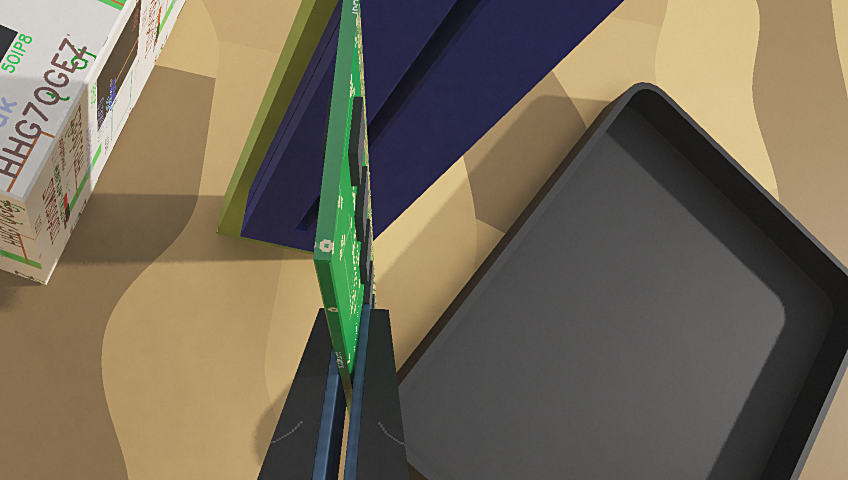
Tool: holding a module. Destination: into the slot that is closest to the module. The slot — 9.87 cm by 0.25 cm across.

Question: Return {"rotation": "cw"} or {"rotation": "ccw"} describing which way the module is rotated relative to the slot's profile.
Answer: {"rotation": "ccw"}

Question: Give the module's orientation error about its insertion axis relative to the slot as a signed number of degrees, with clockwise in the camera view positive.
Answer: -20°

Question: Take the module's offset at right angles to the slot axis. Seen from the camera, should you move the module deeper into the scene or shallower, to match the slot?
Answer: Shallower

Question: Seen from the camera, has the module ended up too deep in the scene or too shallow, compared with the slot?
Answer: Too deep

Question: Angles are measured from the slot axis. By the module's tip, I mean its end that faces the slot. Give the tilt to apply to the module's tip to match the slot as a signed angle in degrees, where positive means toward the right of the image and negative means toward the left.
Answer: +3°

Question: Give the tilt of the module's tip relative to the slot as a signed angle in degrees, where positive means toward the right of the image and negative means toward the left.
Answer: -3°

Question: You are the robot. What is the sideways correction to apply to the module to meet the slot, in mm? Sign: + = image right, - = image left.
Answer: -1.2 mm

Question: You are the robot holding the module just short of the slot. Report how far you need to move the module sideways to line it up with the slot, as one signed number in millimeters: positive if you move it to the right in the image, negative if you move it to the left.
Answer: -1.2 mm

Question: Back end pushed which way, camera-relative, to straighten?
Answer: Away from the camera.

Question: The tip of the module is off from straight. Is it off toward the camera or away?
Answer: away
